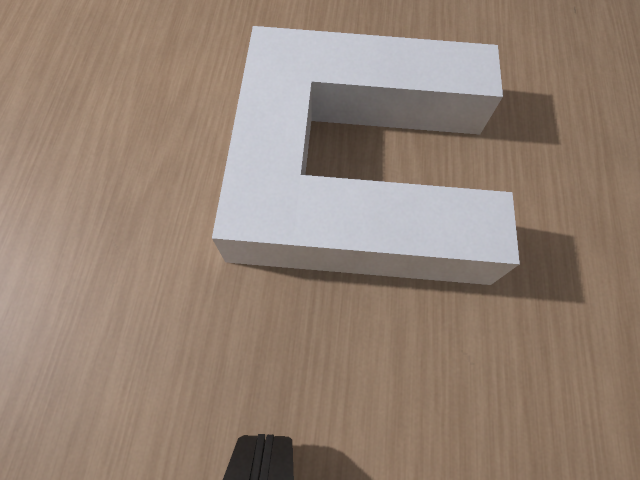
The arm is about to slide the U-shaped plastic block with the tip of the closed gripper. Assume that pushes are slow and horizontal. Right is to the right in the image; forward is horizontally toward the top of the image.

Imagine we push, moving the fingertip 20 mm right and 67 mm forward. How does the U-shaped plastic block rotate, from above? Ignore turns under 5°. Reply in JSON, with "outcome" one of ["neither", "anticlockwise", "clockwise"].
{"outcome": "neither"}
